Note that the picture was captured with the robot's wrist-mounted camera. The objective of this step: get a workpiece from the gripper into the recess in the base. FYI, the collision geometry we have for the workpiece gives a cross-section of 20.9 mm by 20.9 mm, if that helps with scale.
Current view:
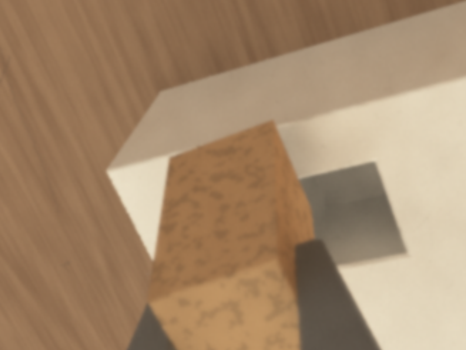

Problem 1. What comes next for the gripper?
Swing the workpiece's rear end 12° left and 4° farther from the camera, pivoting on its tip. Shift the workpiece 20.4 mm right and 6.7 mm farther from the camera. Then slide it straight in.

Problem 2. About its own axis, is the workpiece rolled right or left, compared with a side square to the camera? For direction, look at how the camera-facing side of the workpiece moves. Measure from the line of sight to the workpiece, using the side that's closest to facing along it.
Left
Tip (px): (241, 183)
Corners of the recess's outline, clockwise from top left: (269, 186), (374, 162), (407, 254), (305, 273)
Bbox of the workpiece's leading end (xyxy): [169, 118, 311, 241]
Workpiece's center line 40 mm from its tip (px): (238, 314)
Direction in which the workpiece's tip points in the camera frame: [0.05, -0.59, 0.81]
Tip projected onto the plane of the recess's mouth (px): (252, 159)
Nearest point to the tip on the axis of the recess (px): (331, 246)
